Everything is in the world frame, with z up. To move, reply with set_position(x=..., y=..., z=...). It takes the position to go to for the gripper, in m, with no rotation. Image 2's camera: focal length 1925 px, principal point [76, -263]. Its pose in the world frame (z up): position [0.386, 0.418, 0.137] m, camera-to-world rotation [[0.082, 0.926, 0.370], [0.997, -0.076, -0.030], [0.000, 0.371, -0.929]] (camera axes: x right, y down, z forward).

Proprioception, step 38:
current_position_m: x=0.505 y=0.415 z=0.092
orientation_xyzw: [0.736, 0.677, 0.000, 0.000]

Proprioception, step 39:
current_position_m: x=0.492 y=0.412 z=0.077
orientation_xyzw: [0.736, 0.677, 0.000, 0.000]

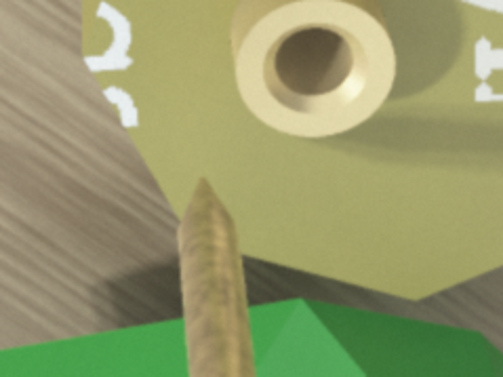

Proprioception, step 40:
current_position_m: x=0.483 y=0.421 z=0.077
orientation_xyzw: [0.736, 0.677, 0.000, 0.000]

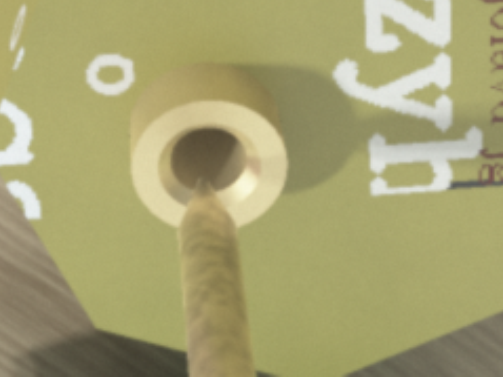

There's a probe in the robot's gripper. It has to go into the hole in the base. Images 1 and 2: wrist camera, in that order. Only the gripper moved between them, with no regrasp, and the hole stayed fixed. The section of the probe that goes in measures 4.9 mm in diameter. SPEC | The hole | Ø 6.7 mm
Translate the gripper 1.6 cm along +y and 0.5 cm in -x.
set_position(x=0.478, y=0.437, z=0.077)
